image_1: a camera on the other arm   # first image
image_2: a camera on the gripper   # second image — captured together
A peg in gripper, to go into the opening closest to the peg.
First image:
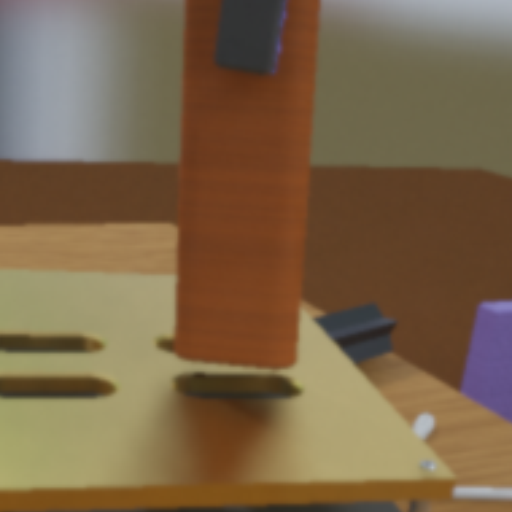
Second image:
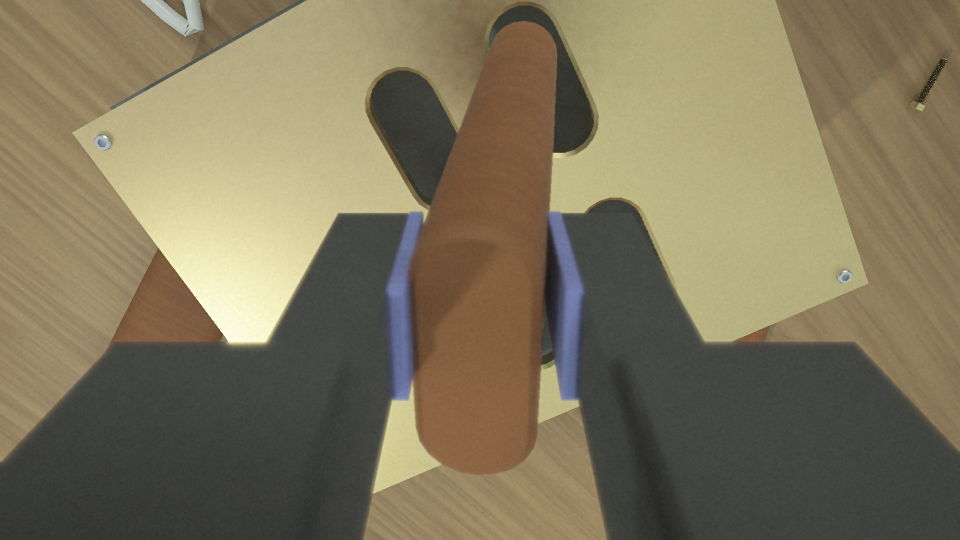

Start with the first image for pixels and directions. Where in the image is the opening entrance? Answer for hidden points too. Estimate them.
(238, 385)
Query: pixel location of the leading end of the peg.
(234, 360)
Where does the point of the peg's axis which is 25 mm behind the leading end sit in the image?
(238, 277)
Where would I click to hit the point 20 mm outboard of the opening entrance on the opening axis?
(245, 320)
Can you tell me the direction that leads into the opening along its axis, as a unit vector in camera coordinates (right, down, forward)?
[-0.11, 0.93, 0.36]
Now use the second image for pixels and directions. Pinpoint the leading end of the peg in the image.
(522, 99)
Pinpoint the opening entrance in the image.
(542, 83)
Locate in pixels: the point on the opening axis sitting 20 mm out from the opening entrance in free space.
(550, 100)
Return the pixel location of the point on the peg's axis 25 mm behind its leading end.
(516, 134)
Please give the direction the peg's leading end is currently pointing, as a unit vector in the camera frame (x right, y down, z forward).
[0.10, -0.49, 0.86]
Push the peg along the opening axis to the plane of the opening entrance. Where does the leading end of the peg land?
(521, 94)
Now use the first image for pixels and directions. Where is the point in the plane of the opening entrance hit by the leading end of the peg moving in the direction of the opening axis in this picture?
(233, 377)
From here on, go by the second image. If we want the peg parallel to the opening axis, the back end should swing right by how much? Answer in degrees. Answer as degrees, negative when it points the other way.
7
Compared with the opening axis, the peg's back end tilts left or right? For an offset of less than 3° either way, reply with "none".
left
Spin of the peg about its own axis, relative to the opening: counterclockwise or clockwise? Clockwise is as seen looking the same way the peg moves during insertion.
clockwise
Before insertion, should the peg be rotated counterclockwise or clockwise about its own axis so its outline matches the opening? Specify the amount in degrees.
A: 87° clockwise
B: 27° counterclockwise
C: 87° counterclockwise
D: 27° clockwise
B
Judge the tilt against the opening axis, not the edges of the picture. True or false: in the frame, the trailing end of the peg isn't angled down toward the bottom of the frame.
False
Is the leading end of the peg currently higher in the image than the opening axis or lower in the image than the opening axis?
lower
